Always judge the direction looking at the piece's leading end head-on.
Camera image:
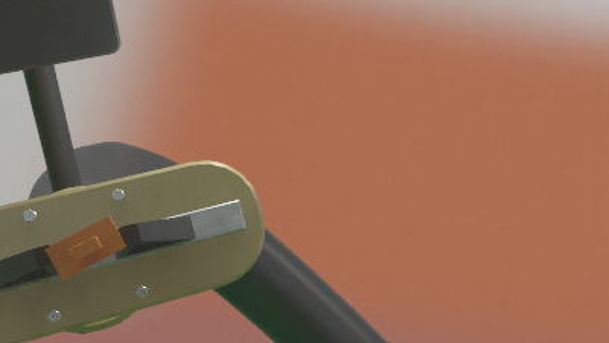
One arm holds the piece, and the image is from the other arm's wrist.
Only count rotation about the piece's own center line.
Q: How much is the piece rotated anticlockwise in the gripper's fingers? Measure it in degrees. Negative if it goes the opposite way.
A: 14.8
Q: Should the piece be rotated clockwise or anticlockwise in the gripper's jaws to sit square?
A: clockwise
